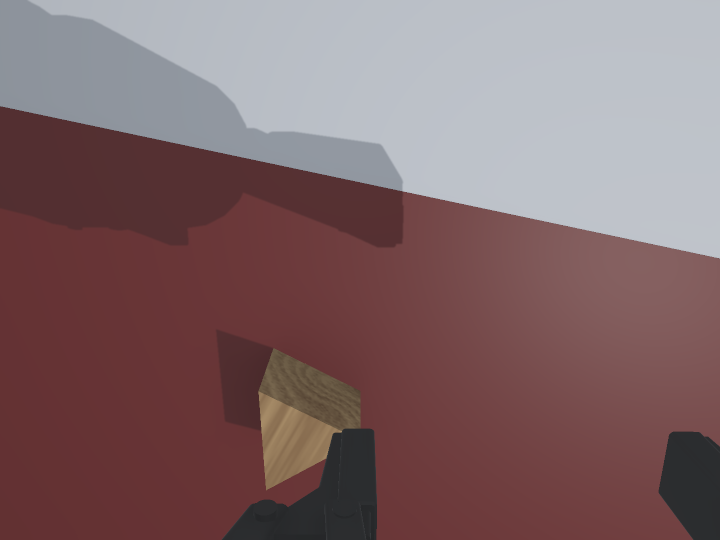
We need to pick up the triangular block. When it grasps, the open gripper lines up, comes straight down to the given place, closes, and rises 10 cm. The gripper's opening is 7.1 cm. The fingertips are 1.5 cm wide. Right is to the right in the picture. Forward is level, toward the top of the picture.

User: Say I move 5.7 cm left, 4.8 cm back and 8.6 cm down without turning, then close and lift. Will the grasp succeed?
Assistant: Yes.

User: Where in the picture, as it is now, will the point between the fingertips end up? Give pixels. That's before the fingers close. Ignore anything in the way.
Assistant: [316, 434]

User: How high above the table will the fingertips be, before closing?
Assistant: 3.3 cm
